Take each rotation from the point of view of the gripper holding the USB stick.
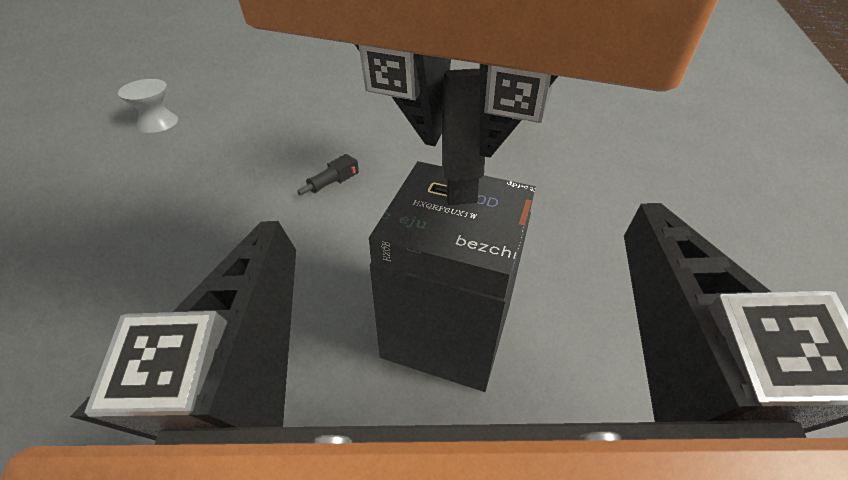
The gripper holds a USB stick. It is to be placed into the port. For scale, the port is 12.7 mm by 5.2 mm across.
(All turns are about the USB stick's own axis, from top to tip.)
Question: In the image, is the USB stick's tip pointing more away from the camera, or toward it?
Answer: Away
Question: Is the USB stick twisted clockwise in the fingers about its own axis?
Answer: No
